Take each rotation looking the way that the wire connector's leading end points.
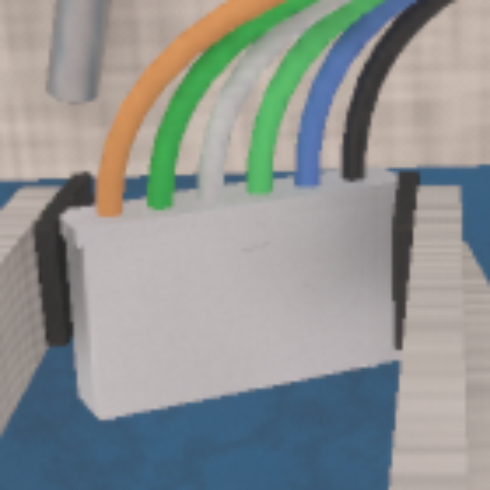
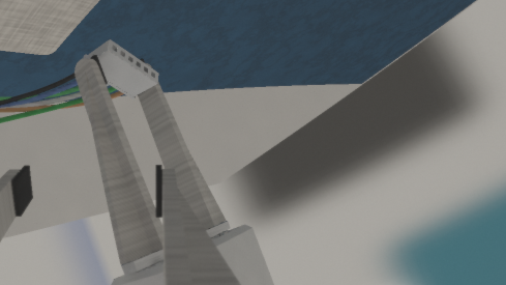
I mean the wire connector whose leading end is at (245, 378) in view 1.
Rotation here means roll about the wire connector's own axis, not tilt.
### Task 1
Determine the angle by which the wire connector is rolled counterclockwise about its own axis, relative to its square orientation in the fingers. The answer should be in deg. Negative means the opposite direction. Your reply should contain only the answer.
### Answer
+30.3
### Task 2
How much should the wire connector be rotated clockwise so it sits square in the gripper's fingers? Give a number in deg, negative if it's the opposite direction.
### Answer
+30.3
